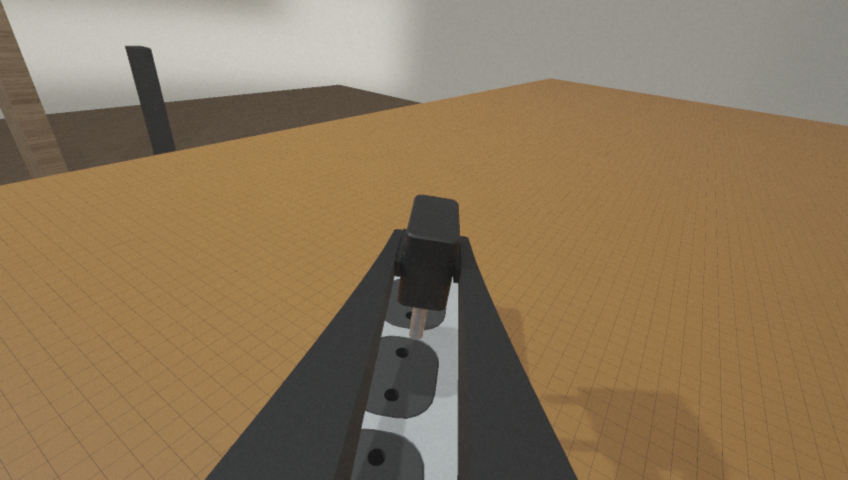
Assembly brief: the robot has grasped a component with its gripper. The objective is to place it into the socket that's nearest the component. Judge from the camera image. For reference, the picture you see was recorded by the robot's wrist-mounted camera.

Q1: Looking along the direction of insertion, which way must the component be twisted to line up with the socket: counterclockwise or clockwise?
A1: clockwise
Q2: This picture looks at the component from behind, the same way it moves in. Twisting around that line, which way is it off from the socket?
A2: Counterclockwise.
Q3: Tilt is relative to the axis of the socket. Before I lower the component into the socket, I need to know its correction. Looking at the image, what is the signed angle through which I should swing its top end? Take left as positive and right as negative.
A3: 3°
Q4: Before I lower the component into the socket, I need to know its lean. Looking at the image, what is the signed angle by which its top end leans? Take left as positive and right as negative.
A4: -3°
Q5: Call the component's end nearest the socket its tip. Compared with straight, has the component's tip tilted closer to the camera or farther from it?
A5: Closer to the camera.
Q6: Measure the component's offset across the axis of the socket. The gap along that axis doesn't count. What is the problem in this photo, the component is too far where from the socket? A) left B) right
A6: B
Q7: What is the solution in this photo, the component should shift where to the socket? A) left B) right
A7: A
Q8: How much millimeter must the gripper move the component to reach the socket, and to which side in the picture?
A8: 5 mm to the left
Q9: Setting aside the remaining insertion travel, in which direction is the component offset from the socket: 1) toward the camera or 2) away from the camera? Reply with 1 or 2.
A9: 2
